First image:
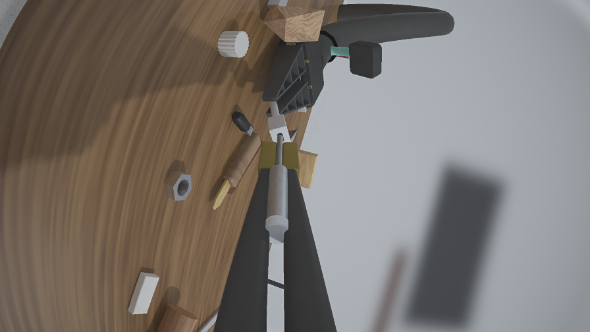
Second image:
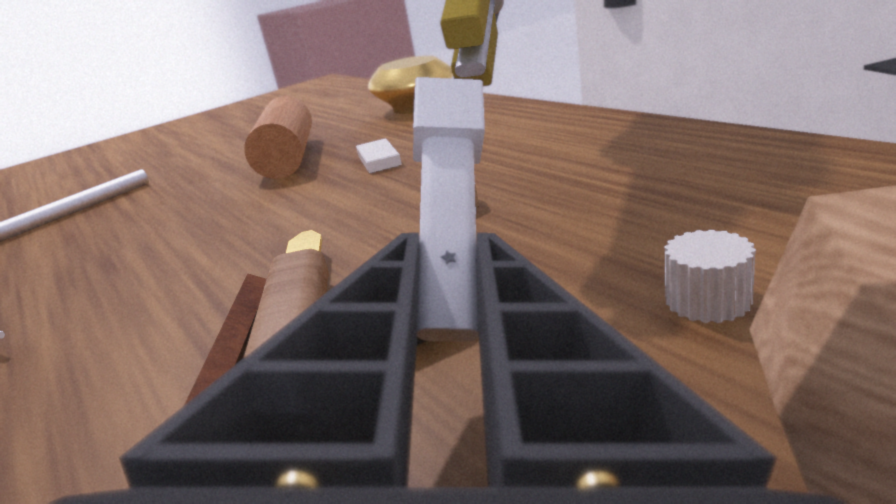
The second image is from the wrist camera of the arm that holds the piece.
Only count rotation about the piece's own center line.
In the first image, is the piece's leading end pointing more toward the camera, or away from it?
toward

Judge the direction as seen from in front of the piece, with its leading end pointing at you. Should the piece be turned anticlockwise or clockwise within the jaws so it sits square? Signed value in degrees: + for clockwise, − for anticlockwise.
+3

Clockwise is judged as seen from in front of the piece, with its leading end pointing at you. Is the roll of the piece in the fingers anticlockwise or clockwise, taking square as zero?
anticlockwise
